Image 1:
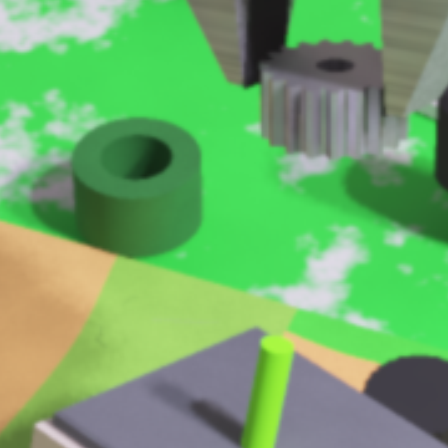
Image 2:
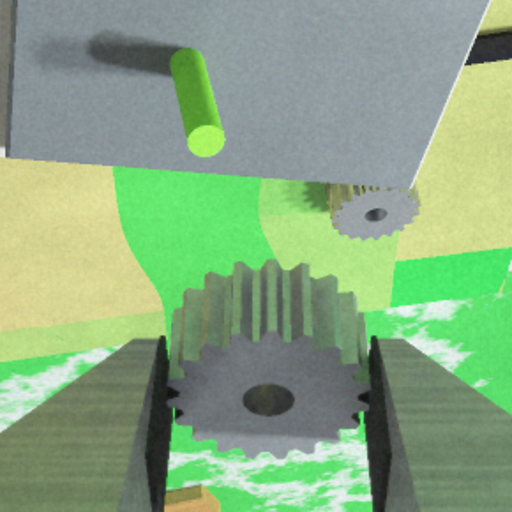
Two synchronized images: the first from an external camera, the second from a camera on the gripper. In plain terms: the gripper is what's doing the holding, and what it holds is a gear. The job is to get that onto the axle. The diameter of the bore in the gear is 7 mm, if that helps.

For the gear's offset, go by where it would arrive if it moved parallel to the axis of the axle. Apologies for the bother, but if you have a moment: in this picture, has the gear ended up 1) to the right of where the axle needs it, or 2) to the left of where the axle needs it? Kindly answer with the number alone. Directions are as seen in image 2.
1
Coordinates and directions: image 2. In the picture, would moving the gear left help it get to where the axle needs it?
Yes
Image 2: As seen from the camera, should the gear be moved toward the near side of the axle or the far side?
far
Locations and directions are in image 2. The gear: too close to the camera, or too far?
Too close
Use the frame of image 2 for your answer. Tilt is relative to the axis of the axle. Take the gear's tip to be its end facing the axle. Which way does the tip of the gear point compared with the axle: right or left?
Right
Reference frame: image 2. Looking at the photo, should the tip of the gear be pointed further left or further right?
It should be pointed further left.
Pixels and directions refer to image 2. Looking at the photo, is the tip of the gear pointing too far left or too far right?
It's pointing too far right.
